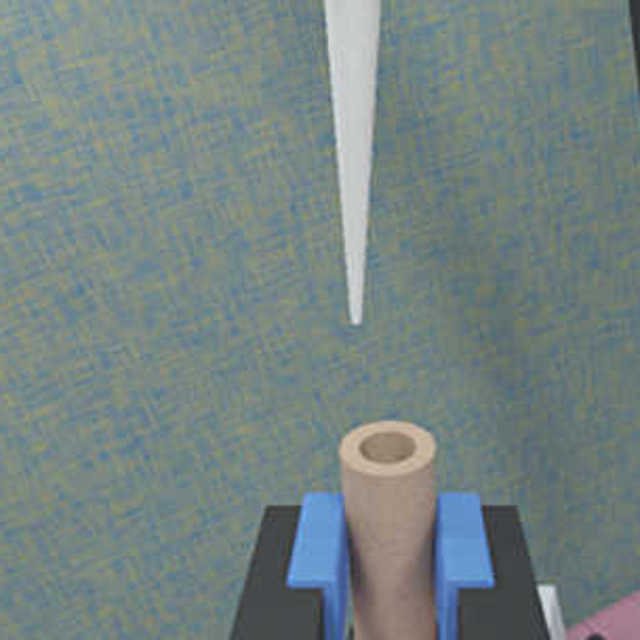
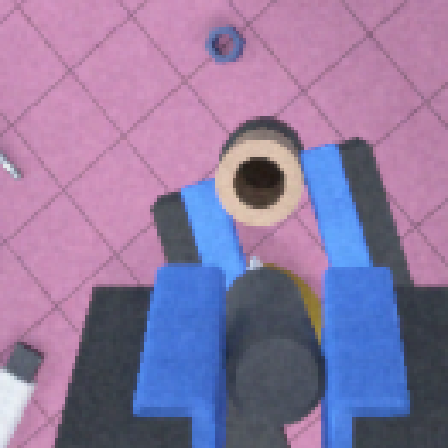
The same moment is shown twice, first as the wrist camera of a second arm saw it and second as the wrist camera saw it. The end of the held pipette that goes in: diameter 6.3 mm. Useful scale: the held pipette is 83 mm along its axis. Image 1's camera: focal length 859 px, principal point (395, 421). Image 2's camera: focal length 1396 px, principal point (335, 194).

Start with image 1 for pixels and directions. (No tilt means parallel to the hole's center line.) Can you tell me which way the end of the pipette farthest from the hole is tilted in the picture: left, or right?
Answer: Right
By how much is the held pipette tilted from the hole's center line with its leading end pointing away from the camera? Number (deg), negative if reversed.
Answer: 1
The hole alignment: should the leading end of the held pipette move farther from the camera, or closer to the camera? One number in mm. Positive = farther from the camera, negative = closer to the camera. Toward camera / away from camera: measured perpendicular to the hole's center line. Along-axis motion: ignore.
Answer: 9.3
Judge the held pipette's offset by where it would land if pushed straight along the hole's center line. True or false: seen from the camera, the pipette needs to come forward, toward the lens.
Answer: False
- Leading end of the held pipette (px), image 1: (356, 321)
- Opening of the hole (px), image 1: (387, 447)
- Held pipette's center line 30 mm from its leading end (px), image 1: (353, 84)
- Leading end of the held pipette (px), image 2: (254, 261)
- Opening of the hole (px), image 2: (259, 182)
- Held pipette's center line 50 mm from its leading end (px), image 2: (265, 318)
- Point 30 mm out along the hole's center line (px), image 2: (256, 198)
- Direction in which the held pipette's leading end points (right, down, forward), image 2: [-0.08, -0.09, 0.99]
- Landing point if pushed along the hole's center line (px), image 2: (257, 239)
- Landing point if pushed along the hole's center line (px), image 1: (366, 483)
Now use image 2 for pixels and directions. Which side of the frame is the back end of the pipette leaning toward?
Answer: Right
